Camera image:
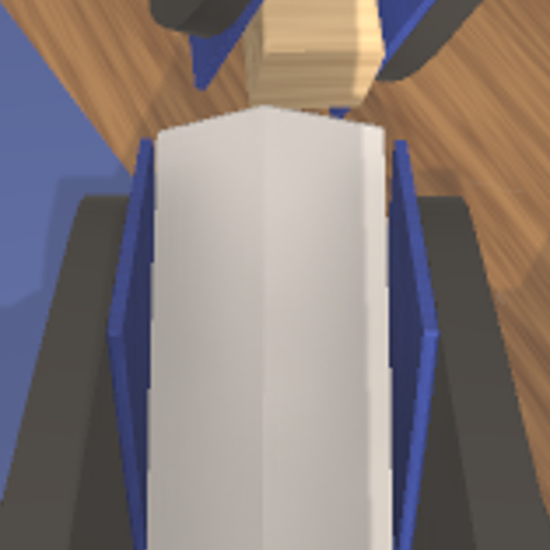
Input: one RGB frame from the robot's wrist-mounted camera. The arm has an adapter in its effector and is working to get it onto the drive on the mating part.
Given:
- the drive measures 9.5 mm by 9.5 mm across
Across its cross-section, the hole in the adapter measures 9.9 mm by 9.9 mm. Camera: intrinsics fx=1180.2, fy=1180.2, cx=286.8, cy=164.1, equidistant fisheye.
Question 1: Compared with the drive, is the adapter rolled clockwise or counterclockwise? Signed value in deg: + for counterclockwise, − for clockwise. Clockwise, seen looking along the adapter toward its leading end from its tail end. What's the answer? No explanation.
-17.2
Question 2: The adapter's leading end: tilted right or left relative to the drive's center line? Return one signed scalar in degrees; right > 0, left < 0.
6.0
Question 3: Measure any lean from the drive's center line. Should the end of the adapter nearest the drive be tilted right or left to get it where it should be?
left
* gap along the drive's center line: 5 mm
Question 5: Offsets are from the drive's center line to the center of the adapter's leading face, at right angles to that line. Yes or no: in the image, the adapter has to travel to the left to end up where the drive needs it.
No
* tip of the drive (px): (315, 81)
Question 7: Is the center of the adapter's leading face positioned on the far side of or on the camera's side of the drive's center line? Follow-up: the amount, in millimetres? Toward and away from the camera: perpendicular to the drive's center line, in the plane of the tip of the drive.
1 mm to the far side
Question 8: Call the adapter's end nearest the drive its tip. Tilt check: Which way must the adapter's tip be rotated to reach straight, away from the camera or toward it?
The tip must be rotated 4.1° away from the camera.
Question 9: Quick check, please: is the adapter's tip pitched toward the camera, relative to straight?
Yes
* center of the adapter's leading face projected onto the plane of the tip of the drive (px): (267, 90)
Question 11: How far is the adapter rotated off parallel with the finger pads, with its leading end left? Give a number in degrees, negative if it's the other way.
0.0
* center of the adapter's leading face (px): (273, 149)
